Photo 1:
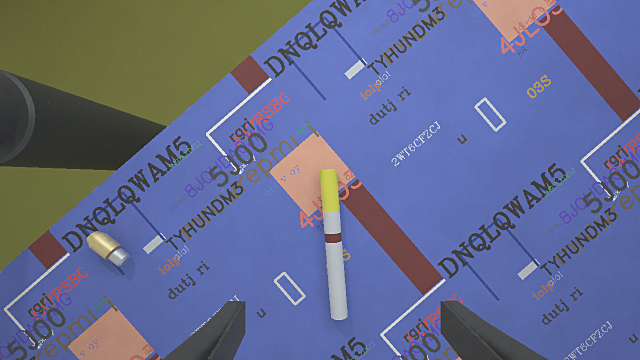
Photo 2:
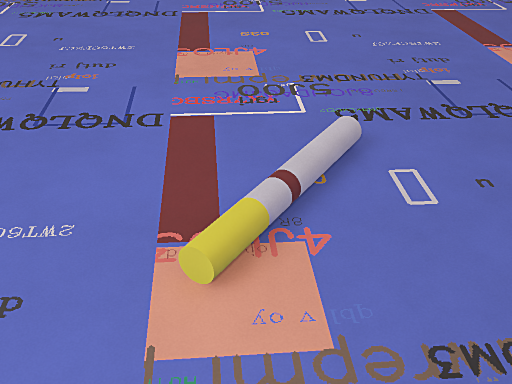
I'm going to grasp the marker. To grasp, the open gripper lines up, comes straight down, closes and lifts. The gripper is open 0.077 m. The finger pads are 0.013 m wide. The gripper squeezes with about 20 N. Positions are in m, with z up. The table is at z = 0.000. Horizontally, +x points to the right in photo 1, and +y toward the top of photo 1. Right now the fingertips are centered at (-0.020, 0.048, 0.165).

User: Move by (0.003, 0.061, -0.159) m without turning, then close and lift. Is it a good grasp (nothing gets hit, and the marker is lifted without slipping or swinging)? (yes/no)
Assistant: yes

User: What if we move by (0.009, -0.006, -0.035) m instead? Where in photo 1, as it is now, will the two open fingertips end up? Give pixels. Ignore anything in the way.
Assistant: (280, 295) and (427, 295)

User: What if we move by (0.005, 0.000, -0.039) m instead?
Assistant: (273, 280) and (417, 280)

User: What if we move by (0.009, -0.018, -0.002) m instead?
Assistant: (268, 358) and (459, 358)

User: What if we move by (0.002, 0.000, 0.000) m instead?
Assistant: (249, 316) and (444, 316)
